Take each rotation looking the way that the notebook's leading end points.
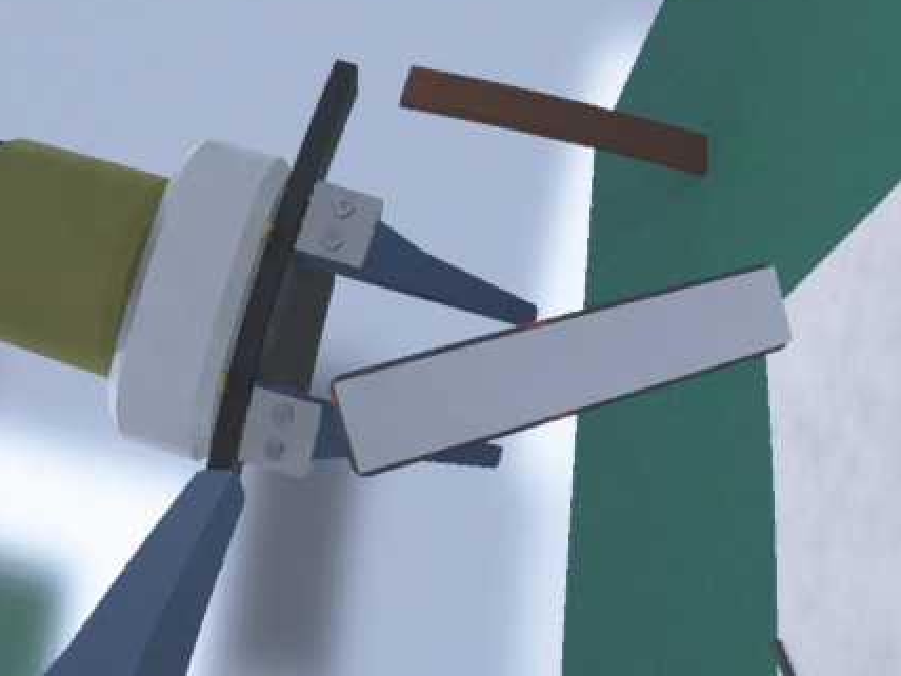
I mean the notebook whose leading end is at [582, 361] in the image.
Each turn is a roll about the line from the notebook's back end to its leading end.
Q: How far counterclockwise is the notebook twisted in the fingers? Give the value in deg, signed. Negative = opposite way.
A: -31
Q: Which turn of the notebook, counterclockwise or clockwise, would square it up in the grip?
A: counterclockwise
